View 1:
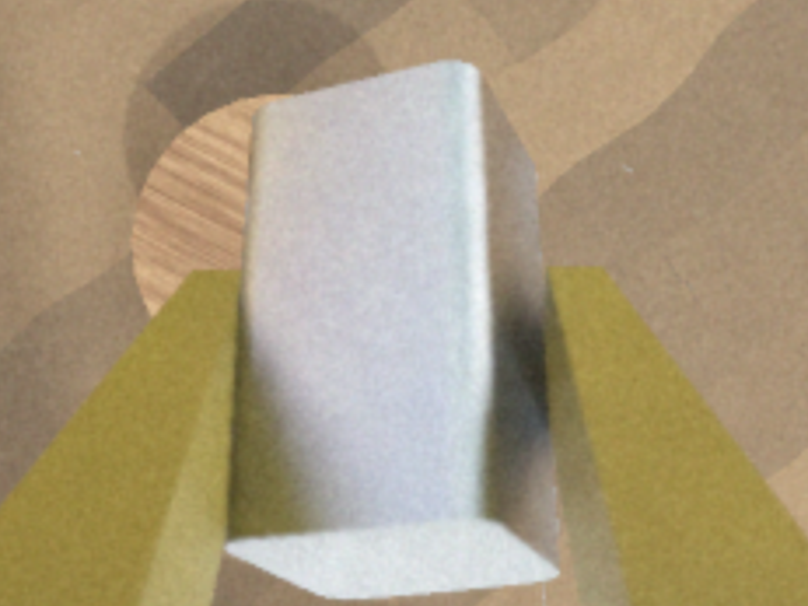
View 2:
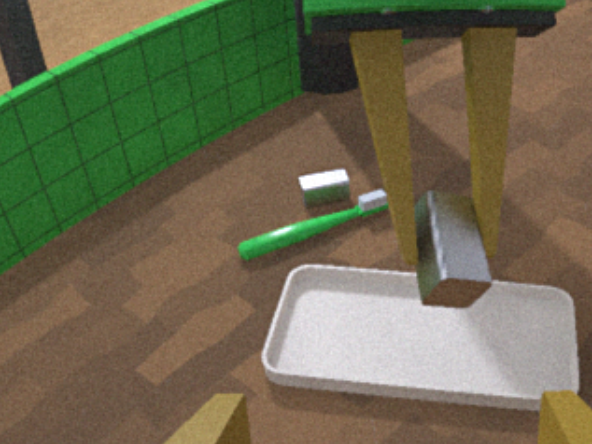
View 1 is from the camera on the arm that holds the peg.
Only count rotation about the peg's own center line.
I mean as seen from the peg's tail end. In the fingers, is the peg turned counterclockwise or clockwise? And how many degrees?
Counterclockwise, 20.6°

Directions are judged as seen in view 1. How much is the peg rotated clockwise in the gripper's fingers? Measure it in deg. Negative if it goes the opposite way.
-20.6

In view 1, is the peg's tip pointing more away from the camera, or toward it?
Away

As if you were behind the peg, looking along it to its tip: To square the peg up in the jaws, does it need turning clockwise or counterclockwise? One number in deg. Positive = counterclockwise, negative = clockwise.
-20.6

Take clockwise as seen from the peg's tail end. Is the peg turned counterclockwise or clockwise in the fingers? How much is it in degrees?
Counterclockwise, 20.6°
